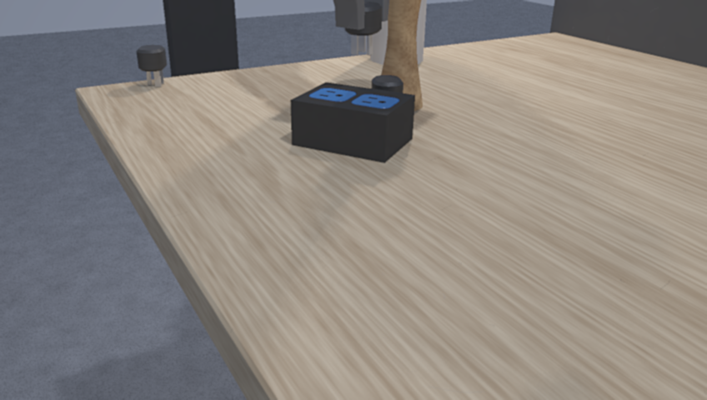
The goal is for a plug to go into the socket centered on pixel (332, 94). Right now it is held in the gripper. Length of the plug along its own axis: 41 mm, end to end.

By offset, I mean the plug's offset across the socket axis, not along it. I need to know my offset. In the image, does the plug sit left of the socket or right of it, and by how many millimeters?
Right of it, 25.5 mm

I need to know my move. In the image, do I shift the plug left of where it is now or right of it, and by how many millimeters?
Left of it, 25.5 mm

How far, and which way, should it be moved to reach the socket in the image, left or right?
25.5 mm left

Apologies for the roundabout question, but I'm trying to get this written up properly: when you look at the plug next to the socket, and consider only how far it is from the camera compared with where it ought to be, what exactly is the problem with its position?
It's too far from the camera

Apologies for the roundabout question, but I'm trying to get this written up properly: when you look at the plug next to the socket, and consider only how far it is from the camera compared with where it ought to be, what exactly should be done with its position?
Move it closer to the camera

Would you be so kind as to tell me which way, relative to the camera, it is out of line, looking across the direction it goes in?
Away from the camera
